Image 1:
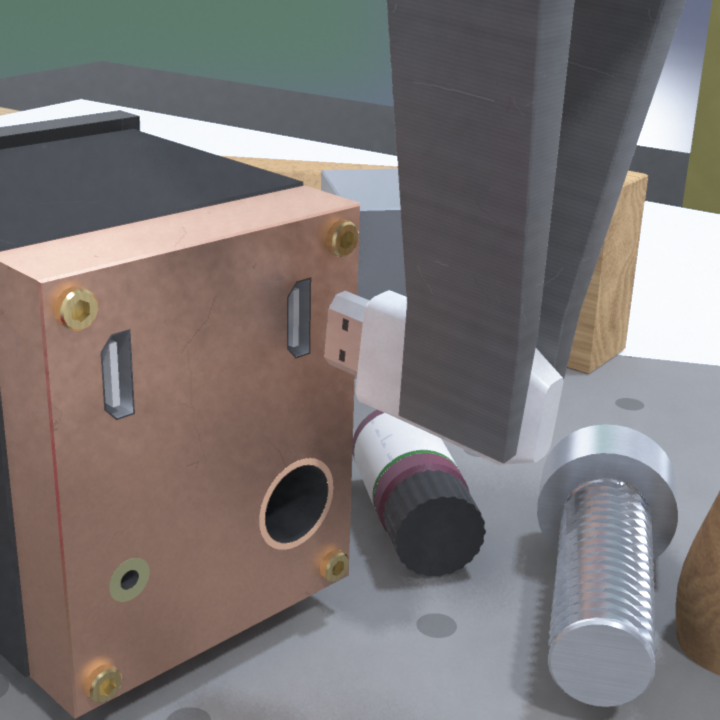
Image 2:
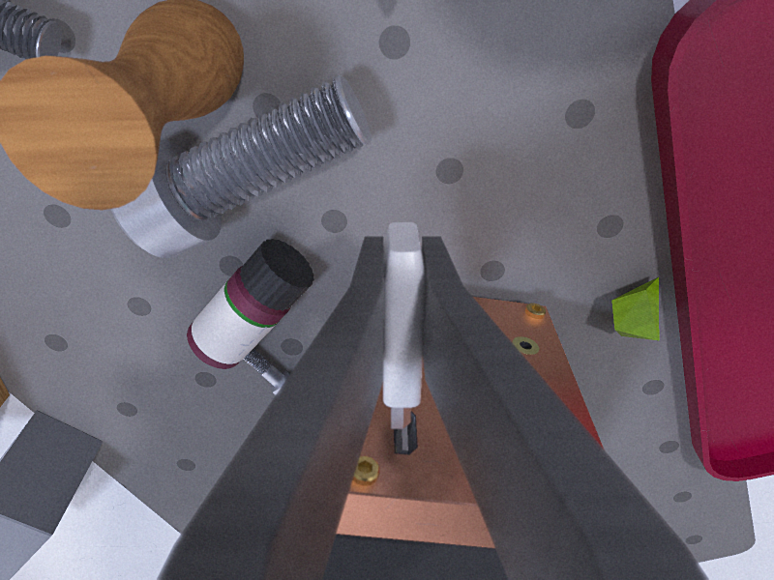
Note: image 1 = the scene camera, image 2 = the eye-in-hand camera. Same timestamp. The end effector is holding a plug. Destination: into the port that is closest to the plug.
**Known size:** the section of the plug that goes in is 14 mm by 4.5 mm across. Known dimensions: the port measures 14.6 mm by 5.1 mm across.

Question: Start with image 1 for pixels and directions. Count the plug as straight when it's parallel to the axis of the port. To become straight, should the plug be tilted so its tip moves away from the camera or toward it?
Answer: It should be tilted so its tip moves away from the camera.
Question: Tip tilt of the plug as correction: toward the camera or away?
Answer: As correction, the tip should be tilted 10° away from the camera.
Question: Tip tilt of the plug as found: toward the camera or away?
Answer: As found, the tip is tilted 10° toward the camera.
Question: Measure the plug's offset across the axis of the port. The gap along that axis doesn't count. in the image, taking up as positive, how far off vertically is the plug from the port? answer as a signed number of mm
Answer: +0.9 mm
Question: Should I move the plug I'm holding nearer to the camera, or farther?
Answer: I should move it nearer.
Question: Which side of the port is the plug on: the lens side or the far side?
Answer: the far side
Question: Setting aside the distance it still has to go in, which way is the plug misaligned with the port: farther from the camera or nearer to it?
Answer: Farther
